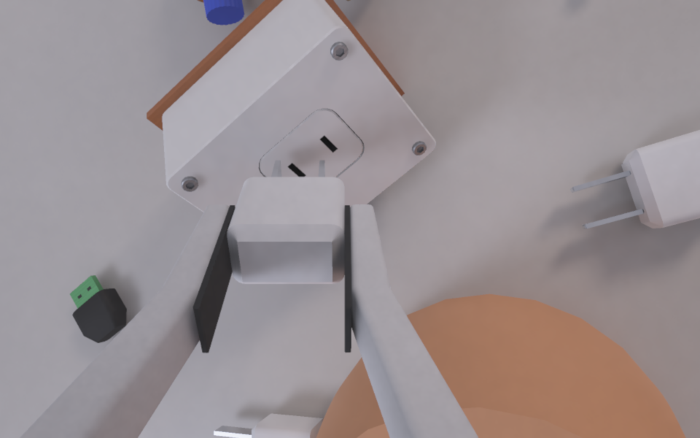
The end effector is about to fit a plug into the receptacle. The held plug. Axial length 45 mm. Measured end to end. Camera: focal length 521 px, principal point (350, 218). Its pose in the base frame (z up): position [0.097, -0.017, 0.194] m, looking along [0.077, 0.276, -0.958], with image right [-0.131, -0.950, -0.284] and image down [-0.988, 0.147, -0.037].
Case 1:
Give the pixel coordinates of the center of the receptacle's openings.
(312, 157)

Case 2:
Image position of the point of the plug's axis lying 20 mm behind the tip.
(295, 204)

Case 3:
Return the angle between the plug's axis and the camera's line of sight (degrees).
27

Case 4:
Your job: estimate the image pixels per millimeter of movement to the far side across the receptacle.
2.8

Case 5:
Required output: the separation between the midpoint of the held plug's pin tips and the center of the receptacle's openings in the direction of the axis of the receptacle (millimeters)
4.7

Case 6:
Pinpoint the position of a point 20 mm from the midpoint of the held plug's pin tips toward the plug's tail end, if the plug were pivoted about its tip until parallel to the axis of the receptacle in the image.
(317, 210)

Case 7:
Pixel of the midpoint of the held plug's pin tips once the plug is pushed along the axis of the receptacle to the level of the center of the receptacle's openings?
(297, 160)

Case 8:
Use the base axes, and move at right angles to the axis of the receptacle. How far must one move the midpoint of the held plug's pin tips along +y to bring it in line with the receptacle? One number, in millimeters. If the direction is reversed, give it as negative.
-4.2

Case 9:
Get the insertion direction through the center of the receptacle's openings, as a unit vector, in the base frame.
[0.70, 0.39, -0.60]

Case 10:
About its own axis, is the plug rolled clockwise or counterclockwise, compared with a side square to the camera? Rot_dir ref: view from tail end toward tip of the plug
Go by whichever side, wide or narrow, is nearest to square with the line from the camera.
Counterclockwise

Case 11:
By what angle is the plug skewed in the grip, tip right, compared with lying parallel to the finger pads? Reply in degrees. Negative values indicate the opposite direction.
0

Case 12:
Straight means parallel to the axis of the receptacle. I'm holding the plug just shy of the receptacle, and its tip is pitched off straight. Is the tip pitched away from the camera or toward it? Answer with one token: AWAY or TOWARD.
AWAY

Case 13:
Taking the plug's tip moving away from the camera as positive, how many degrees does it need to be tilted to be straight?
-12°

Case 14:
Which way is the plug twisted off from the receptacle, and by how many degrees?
Clockwise, 38°

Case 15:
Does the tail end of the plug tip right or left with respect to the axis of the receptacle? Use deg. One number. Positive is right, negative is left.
-13
